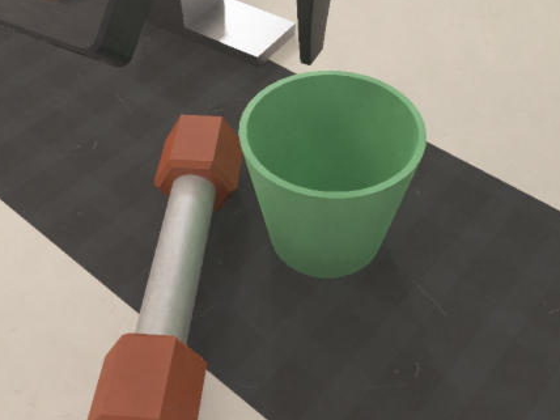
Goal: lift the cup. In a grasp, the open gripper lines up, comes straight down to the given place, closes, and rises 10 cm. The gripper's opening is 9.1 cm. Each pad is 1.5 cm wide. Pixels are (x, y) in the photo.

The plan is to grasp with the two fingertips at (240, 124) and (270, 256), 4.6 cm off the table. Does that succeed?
No.
